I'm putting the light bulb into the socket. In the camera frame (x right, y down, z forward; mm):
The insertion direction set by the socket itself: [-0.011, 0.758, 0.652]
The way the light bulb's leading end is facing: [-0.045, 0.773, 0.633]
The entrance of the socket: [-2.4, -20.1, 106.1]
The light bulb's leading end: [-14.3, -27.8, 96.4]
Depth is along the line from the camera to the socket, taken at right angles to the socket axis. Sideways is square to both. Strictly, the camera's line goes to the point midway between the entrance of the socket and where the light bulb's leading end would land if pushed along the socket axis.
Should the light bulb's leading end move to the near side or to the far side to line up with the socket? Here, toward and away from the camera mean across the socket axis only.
far side
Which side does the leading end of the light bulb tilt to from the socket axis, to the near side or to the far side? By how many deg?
near side, 1°
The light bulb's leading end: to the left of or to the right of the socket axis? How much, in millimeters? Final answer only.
left, 12 mm
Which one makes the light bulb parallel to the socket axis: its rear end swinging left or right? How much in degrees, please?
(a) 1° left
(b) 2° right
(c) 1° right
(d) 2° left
d
